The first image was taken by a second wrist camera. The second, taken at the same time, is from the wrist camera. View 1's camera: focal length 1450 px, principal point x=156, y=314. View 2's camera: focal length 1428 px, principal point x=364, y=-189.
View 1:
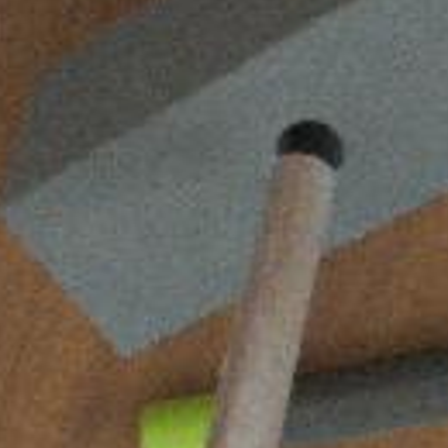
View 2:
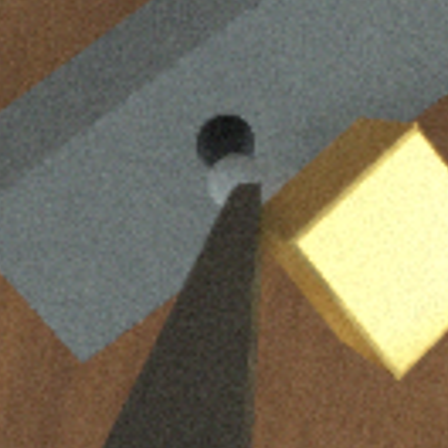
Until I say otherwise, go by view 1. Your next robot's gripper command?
Swing the grasped rod's back end 10° right and 20° toward the camera, pivoting on its tip. Shift the grasped rod 0.6 mm right and 2.2 mm away from the camera. Then push it straight in.

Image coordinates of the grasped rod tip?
x=303, y=171

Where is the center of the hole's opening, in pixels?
x=309, y=152

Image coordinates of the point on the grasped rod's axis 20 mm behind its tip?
x=270, y=316

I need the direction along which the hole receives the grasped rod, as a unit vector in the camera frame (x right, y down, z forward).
[0.08, -0.59, 0.80]

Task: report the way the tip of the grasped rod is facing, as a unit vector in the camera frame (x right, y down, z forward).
[0.23, -0.81, 0.53]

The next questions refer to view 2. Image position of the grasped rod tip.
x=234, y=181

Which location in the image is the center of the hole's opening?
x=225, y=143

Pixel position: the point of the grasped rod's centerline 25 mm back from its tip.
x=273, y=197

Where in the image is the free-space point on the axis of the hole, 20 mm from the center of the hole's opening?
x=231, y=207

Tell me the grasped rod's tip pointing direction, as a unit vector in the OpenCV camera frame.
[-0.27, 0.17, 0.95]

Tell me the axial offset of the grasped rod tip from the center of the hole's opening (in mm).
8.0

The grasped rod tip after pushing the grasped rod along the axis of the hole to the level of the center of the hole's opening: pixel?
x=231, y=157

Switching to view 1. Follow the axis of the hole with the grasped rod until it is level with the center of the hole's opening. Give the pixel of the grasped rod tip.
x=303, y=136
